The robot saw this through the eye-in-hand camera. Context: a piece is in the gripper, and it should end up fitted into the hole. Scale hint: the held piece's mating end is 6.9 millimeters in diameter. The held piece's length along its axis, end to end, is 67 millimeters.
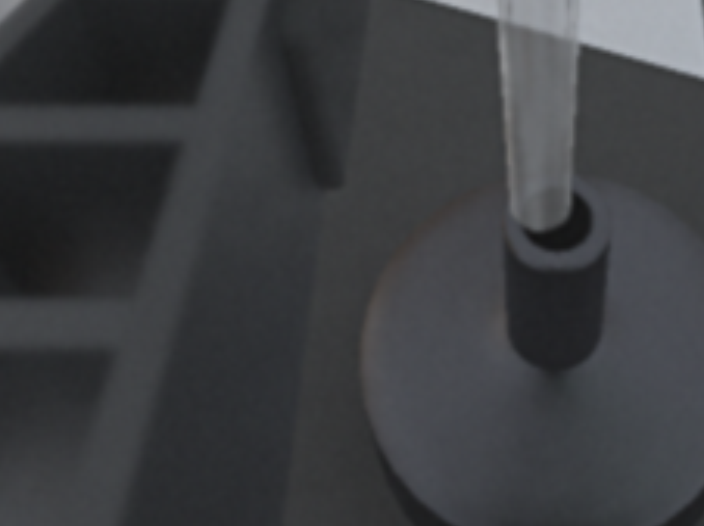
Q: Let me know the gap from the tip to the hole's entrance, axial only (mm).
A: 23 mm
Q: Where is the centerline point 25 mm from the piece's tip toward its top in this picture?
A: (538, 18)
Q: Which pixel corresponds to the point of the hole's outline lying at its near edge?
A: (556, 253)
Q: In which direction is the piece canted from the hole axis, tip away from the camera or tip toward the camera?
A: Toward
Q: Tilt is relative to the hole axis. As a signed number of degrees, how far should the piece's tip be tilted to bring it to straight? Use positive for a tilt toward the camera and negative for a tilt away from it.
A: -4°
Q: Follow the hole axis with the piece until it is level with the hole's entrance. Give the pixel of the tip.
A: (539, 319)
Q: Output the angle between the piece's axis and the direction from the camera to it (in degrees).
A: 35°
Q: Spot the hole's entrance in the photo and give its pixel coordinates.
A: (557, 219)
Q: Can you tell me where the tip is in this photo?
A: (540, 205)
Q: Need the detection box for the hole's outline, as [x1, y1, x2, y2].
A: [520, 187, 593, 252]
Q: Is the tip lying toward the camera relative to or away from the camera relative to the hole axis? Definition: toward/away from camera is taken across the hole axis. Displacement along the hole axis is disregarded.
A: Toward
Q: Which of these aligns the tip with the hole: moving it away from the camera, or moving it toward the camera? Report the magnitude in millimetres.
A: Away, 12 mm
